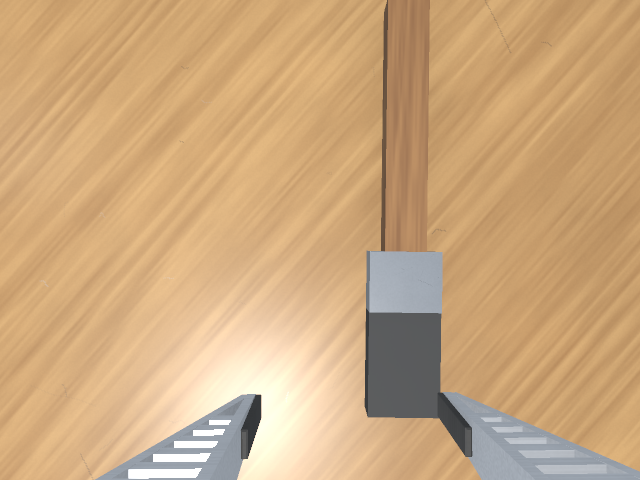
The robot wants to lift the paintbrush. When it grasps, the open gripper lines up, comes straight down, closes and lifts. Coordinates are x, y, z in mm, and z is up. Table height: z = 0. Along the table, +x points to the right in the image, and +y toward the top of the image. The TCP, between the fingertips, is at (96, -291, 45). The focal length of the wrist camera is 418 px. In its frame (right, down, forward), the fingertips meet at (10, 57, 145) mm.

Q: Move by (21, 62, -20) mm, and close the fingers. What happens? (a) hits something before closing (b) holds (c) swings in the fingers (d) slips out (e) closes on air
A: e
